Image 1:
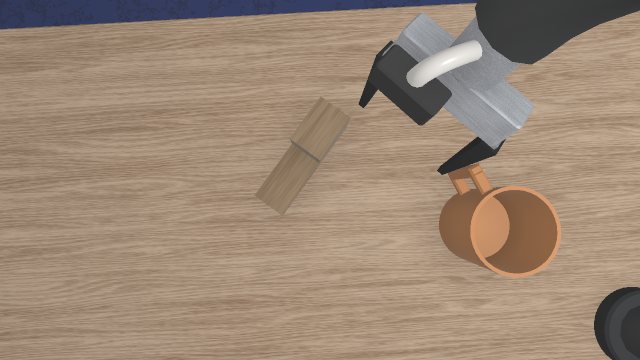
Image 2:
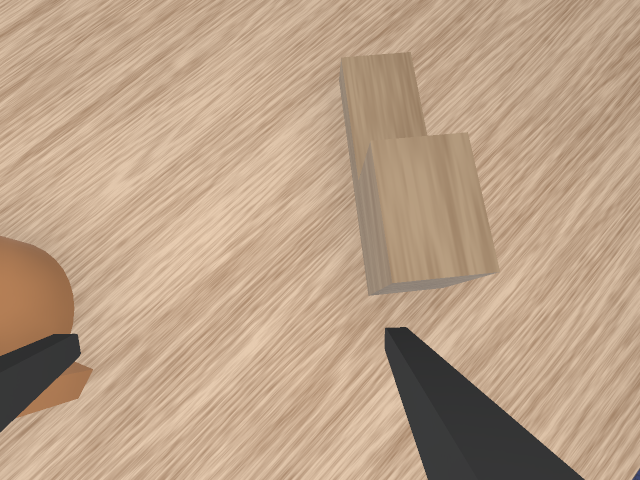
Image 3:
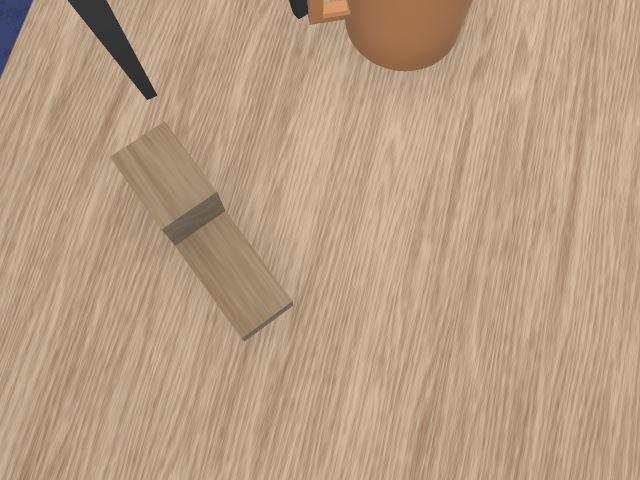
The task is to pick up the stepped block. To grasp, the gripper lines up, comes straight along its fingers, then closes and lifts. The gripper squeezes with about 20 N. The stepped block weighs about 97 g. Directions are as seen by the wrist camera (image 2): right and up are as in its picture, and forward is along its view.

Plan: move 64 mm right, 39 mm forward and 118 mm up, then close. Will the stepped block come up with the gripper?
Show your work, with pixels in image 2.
Open fingertips: [290, 44] and [514, 43]
Their height above the table: 48 mm
Way in: clear.
Between the pads: nothing. They close 32 mm short of it.
Answer: No.

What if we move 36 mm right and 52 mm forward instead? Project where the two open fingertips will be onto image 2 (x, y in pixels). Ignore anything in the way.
[234, 310] and [440, 306]
